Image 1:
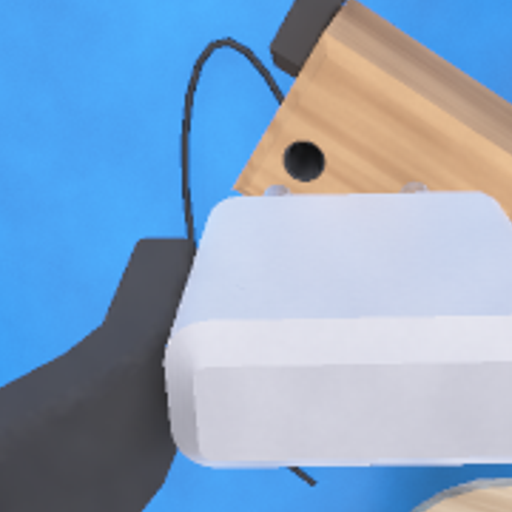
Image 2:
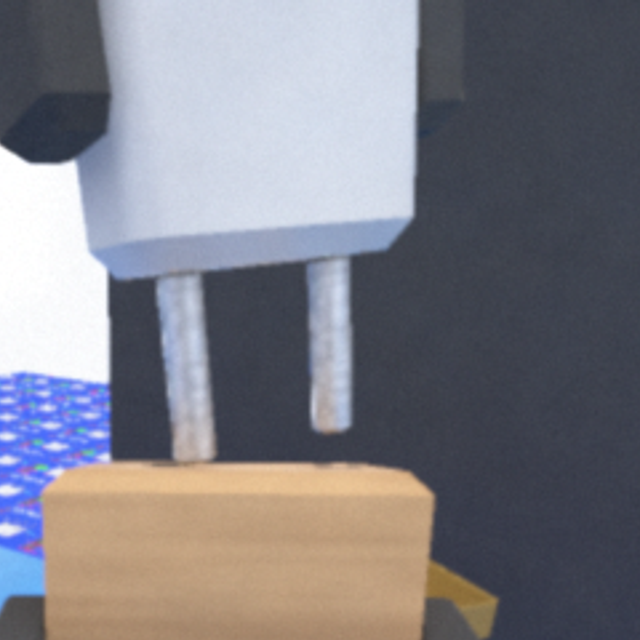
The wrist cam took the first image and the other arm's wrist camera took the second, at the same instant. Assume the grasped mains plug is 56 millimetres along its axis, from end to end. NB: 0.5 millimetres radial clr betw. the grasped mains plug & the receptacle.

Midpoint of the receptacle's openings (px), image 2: (248, 466)
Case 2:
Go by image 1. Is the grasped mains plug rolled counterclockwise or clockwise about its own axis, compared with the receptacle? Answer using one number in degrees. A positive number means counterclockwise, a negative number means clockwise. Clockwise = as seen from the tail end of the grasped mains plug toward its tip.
32.2
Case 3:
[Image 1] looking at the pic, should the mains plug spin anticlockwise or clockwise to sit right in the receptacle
clockwise
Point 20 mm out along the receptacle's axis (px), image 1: (340, 260)
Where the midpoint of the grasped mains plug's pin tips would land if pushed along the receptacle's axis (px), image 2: (266, 466)
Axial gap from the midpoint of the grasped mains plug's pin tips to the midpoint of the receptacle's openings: 2 mm
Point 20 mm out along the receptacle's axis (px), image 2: (255, 273)
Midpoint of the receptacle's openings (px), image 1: (360, 197)
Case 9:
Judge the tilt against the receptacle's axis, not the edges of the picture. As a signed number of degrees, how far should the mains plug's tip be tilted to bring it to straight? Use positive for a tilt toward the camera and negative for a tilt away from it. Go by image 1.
+8.0°
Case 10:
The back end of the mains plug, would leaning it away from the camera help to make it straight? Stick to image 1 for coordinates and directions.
Yes
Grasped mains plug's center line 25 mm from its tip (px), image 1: (356, 264)
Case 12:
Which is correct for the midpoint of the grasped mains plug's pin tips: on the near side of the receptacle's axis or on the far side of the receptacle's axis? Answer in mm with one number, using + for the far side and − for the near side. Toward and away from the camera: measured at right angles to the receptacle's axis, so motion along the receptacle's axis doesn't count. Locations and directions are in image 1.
0
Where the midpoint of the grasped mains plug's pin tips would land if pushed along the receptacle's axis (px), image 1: (348, 190)
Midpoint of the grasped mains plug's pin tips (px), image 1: (345, 196)
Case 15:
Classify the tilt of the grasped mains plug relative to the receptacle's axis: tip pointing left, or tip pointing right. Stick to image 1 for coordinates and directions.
Left
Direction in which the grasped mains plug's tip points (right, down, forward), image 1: [0.01, -0.43, 0.90]
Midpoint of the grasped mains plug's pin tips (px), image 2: (267, 444)
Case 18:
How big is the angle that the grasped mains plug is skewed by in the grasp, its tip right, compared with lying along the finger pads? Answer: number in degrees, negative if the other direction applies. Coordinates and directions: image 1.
-0.5
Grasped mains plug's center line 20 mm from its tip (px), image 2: (256, 246)
